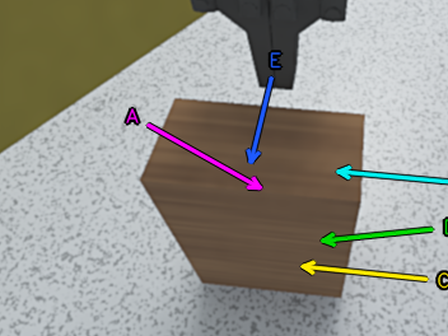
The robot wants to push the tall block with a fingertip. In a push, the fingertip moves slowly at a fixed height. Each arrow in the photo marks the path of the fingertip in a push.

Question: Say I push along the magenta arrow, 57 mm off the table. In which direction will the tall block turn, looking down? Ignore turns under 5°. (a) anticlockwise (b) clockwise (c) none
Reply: c
